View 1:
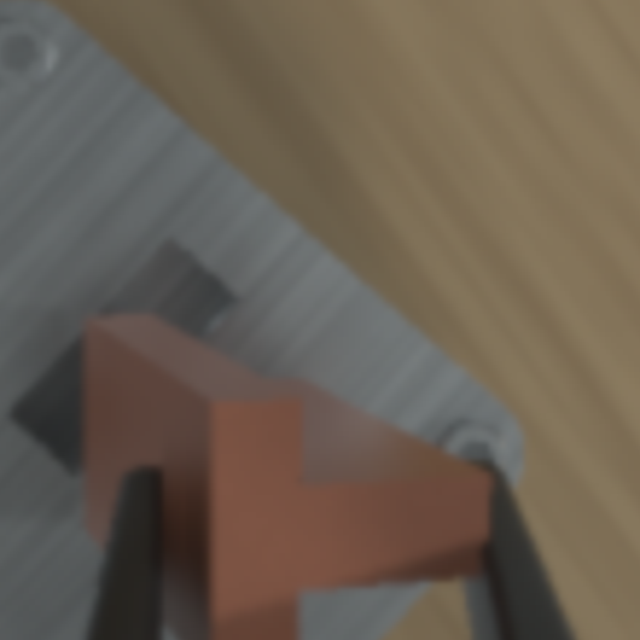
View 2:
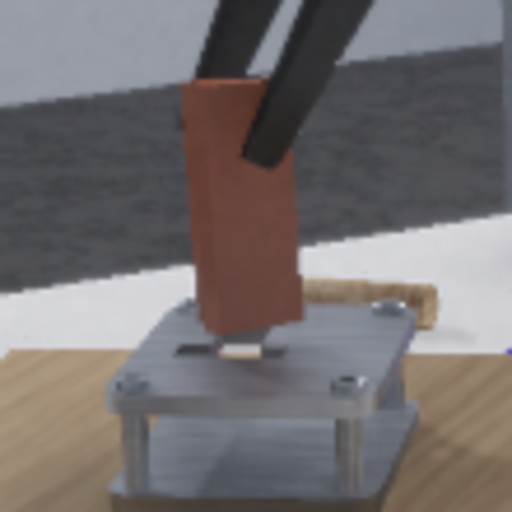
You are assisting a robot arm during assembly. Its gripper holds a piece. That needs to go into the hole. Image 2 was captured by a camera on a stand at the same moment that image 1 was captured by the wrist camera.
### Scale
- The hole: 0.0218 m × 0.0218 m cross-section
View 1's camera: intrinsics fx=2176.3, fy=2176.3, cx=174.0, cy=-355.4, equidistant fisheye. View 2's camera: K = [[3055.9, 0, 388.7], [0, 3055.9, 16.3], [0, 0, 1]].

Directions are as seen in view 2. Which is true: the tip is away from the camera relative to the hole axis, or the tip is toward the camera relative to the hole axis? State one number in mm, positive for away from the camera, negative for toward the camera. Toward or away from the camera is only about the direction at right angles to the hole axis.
1.3

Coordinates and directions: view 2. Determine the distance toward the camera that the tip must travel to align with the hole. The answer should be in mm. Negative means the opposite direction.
1.3

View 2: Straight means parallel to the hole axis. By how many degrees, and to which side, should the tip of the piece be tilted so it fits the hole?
2° to the left

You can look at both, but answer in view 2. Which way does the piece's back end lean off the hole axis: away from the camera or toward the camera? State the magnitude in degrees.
Away, 7°

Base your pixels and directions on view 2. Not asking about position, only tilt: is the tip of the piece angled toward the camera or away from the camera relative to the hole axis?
Toward

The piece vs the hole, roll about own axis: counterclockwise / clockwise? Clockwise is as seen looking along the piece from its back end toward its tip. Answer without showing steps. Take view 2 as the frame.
Counterclockwise

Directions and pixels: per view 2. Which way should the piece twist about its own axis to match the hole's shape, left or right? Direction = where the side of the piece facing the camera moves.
Left
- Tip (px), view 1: [193, 420]
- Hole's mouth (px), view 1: [178, 406]
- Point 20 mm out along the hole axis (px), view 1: [201, 437]
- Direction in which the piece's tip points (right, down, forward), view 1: [-0.21, 0.18, 0.96]
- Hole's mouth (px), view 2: [237, 342]
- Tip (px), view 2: [238, 324]
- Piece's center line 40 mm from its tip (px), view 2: [223, 123]
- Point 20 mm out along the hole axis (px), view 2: [233, 243]
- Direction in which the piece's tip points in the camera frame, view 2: [0.07, 1.00, 0.04]
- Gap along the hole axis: 3.2 mm
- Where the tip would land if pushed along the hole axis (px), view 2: [238, 340]
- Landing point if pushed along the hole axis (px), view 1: [189, 416]

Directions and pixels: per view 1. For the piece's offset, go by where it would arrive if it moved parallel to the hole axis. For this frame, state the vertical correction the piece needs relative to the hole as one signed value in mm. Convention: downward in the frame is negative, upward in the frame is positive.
+0.9 mm

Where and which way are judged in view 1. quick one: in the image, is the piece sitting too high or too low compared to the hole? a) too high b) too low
b
